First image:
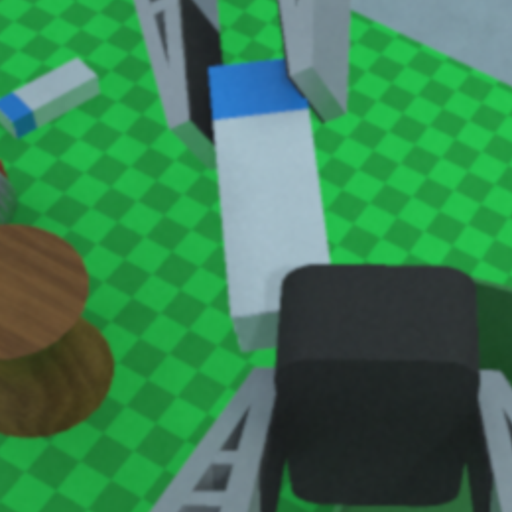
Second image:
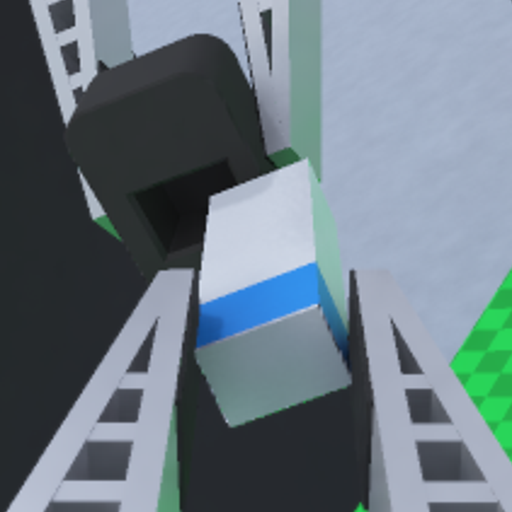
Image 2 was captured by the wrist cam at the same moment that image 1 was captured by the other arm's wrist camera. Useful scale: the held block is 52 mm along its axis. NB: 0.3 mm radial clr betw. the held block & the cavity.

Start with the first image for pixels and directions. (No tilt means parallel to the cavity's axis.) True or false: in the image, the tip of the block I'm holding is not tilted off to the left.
True
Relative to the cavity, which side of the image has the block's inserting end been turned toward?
Right
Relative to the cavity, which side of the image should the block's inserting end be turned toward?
Left
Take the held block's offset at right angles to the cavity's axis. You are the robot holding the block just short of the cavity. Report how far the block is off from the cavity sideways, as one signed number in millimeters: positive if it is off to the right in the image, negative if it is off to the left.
-14 mm
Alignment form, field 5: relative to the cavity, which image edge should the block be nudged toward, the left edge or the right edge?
Right edge
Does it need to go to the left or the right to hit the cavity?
right
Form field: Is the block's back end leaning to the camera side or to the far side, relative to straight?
The back end leans 5° to the camera side.
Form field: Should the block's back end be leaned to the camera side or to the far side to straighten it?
The back end should be leaned 5° to the far side.
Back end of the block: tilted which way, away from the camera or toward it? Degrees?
Toward the camera, 5°
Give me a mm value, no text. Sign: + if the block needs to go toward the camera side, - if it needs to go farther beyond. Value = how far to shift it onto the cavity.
3
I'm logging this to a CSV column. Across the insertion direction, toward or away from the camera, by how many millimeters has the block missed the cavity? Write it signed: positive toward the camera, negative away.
-3
